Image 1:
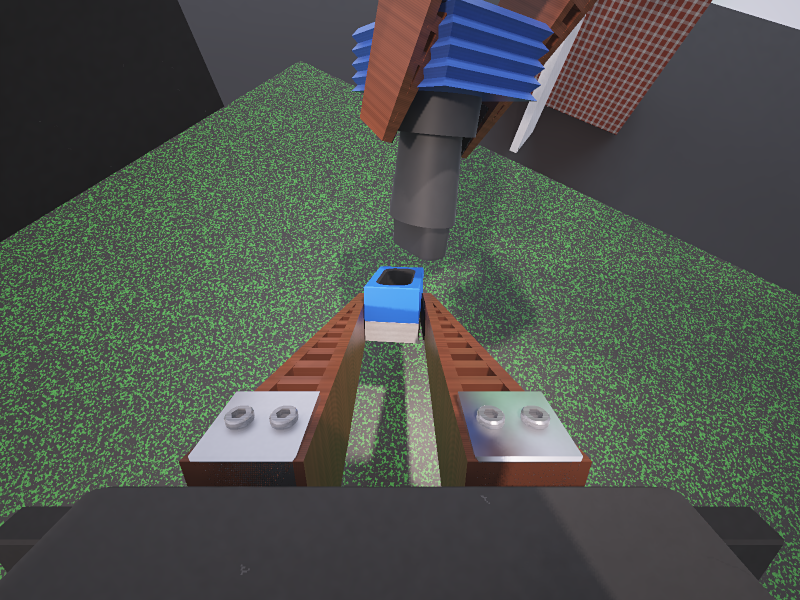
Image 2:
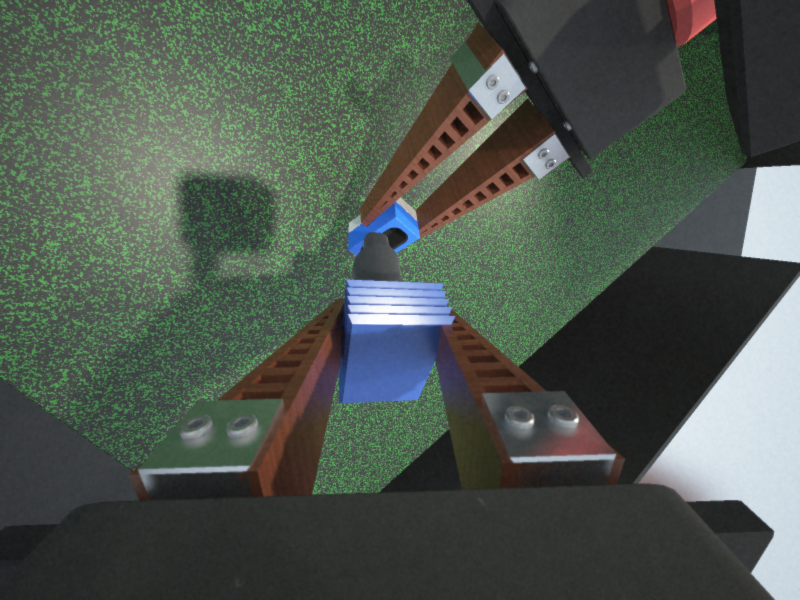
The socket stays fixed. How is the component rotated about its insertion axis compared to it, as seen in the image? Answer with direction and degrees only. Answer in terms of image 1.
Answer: counterclockwise 39 degrees

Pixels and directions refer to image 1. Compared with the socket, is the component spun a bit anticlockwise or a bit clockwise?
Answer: anticlockwise

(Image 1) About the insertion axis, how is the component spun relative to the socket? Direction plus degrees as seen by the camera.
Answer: CCW 39°

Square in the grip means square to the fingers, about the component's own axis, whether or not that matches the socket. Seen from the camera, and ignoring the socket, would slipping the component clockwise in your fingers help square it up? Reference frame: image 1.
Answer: No

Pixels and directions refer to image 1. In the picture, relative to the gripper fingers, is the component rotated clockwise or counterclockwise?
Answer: It's rotated clockwise.

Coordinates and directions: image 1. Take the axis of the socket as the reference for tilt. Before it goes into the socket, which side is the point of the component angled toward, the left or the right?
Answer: It's angled toward the left.

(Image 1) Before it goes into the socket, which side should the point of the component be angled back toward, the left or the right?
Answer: It should be angled back toward the right.

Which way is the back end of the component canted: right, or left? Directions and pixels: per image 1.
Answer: It's canted right.

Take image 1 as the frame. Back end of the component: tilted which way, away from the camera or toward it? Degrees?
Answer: Toward the camera, 10°

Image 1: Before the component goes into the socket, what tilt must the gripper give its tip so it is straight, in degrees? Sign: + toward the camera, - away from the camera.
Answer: +10°

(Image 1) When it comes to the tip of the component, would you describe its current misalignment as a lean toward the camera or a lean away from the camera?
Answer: Away

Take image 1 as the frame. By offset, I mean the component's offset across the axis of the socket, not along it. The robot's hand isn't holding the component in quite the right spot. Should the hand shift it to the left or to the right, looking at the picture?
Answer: It should shift it to the left.
